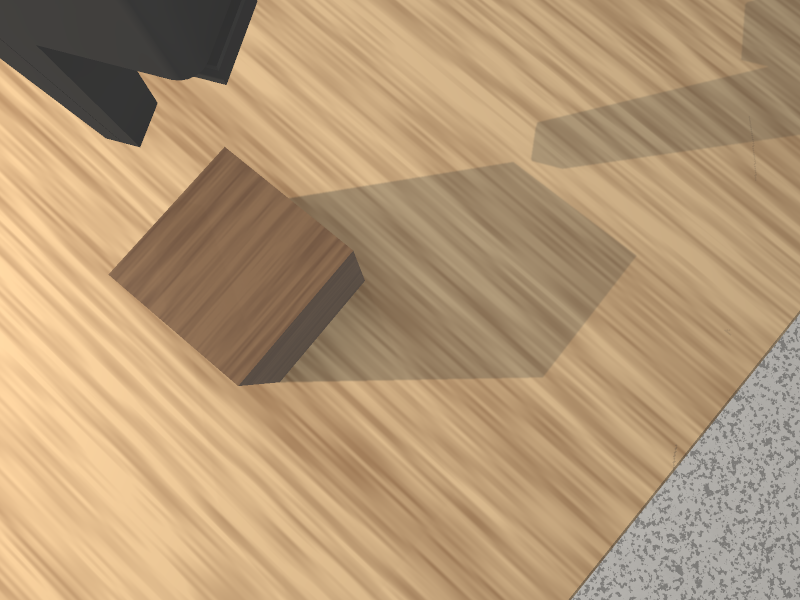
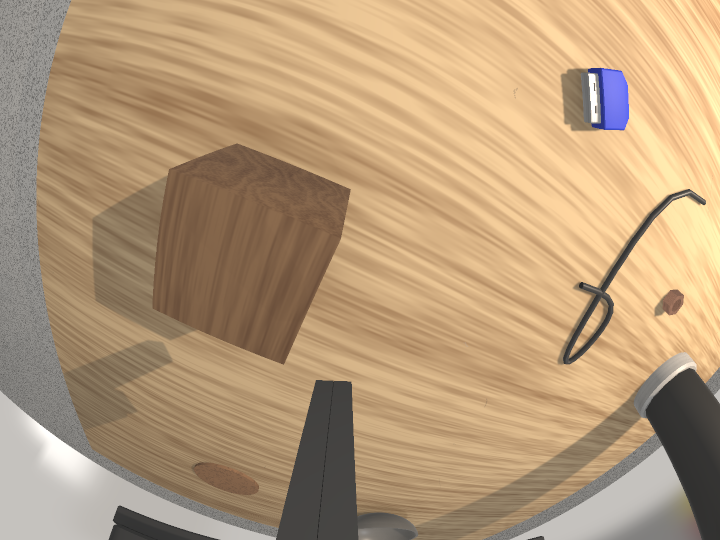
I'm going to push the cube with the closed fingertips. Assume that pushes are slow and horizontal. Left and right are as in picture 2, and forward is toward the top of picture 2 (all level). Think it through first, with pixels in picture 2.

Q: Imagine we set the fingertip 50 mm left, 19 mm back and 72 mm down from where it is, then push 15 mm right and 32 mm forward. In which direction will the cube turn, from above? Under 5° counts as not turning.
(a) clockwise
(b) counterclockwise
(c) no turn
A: Center of mass: (254, 243)
Path: (263, 313) to (280, 264)
Looking along the push, its line passes 13 mm right of the center of mass.
Pushing on the right turns it counterclockwise.
Answer: b
